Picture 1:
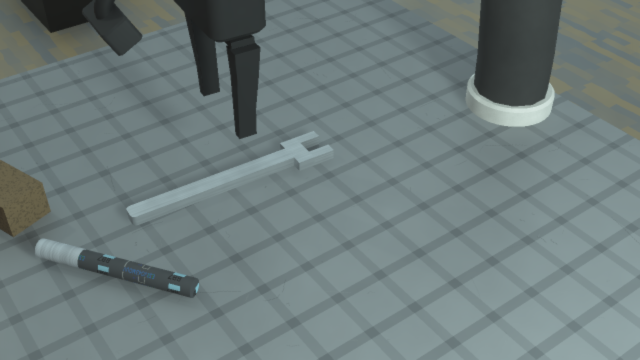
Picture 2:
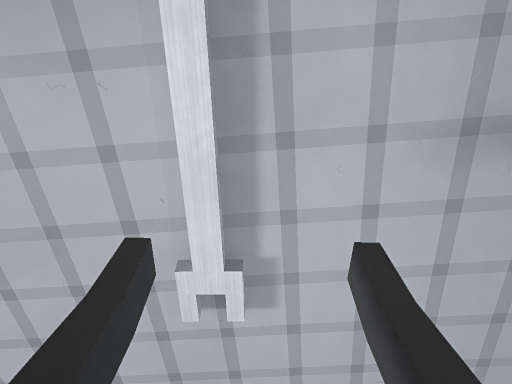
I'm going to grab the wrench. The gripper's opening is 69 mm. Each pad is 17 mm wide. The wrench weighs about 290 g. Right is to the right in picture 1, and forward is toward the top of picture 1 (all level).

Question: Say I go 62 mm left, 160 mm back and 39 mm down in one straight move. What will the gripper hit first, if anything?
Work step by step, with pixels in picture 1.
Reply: Path of the gripper's tip: (227, 112) to (132, 269)
Height above the table: 60 mm to 21 mm
Nothing is in the way.
Answer: Nothing
